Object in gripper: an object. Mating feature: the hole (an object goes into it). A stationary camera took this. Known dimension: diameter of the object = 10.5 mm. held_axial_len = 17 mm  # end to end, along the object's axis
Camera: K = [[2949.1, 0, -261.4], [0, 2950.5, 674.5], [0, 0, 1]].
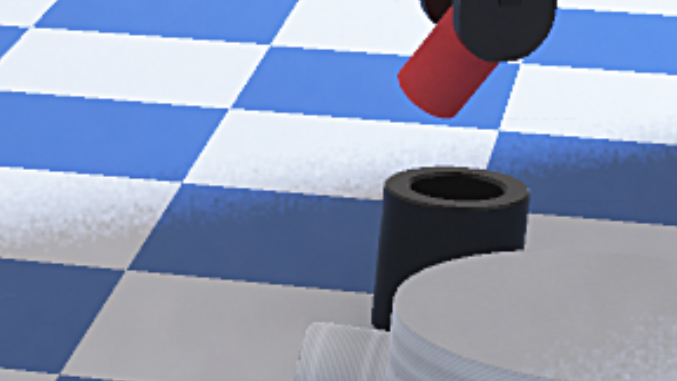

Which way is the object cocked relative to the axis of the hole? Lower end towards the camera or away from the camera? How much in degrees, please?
19 deg away
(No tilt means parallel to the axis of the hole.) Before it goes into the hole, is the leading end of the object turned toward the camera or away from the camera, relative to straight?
away
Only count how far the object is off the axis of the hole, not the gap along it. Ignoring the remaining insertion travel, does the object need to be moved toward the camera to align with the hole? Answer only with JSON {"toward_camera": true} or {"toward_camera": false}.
{"toward_camera": false}
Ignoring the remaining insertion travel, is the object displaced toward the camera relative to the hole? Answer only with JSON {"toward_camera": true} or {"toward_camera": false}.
{"toward_camera": true}
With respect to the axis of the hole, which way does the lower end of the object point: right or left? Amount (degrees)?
30 deg left
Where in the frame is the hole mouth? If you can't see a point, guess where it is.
(457, 186)
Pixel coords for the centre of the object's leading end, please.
(428, 92)
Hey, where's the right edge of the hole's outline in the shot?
(504, 189)
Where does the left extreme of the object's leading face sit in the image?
(397, 75)
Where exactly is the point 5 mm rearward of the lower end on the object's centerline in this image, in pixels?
(448, 67)
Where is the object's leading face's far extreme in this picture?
(435, 75)
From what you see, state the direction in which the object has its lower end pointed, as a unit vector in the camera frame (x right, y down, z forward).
[-0.41, 0.57, 0.71]
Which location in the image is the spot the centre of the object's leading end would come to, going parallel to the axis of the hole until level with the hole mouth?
(418, 187)
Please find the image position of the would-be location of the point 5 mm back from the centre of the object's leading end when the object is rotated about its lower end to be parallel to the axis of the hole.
(431, 58)
